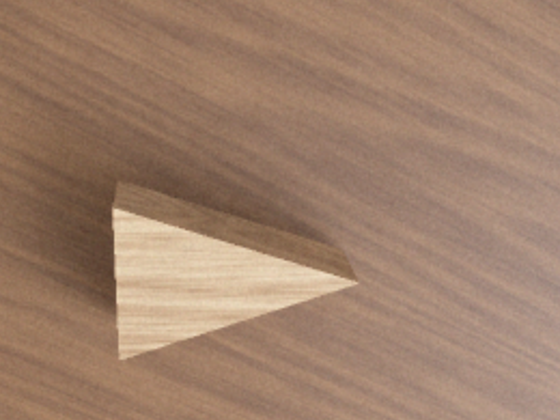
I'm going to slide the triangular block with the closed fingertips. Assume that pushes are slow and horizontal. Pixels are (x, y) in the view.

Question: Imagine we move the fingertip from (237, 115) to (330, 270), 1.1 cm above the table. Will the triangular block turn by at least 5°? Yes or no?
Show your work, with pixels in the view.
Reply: In the view, it goes mostly down.
The center of mass is at (196, 267).
The push's line passes right of the center of mass.
Pushing down, right of the center of mass, turns it clockwise.
Answer: Yes
